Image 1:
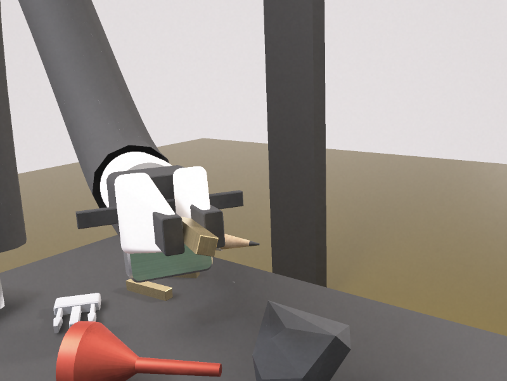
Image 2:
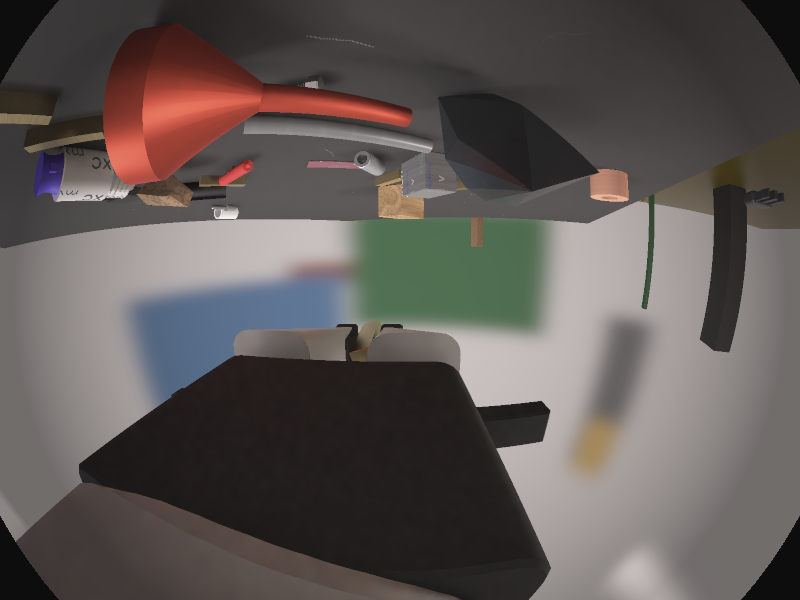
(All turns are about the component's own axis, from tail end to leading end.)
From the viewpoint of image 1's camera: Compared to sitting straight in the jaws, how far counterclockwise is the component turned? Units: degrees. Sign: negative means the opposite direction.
-17.8

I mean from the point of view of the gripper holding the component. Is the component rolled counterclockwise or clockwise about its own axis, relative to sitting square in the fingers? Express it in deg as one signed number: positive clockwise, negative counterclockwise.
-17.8

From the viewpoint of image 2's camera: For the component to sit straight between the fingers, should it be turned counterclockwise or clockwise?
clockwise

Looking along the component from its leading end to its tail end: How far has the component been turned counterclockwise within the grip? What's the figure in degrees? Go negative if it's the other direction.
-17.8
